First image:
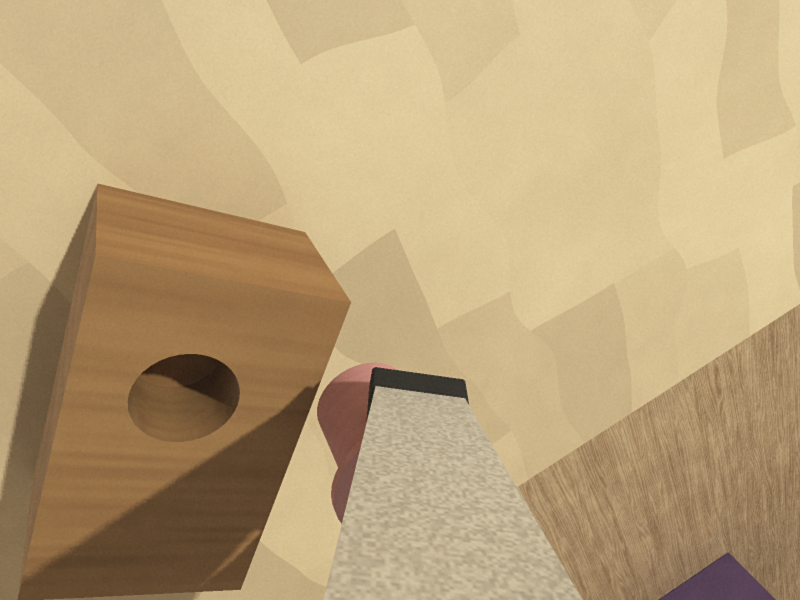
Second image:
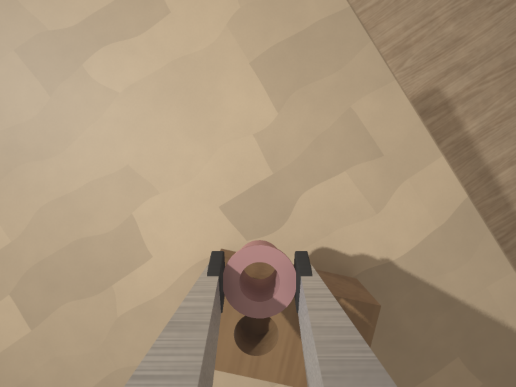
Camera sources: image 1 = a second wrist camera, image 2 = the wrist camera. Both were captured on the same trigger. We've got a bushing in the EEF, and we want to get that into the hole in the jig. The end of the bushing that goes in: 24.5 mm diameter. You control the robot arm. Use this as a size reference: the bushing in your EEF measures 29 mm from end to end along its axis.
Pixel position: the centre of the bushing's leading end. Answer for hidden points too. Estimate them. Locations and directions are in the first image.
(363, 403)
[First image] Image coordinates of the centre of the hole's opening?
(185, 399)
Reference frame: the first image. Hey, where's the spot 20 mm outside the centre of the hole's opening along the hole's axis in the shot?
(195, 455)
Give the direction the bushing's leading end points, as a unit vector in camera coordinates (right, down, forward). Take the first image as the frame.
[-0.37, -0.46, 0.81]
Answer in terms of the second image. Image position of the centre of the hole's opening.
(256, 334)
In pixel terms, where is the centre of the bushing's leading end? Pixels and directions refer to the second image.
(259, 262)
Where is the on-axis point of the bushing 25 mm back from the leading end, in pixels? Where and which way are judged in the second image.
(259, 278)
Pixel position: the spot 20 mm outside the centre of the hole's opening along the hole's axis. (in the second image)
(256, 355)
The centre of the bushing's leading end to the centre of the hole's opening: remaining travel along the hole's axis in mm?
5.8 mm
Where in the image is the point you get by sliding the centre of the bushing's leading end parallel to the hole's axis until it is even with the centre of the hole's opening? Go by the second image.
(259, 259)
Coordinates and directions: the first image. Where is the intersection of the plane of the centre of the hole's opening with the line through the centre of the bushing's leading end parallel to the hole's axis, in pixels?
(356, 390)
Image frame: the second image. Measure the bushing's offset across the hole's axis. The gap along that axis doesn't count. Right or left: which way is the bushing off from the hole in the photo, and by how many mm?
Right, 1.6 mm
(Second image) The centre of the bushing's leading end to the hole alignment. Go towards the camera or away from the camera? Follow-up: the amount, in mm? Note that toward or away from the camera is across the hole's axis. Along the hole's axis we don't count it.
away, 42.7 mm
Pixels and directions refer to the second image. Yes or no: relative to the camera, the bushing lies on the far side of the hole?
No
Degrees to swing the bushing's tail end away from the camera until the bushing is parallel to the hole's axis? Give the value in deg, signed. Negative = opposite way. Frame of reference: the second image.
0
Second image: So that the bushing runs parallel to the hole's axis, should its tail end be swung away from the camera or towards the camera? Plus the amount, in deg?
0°
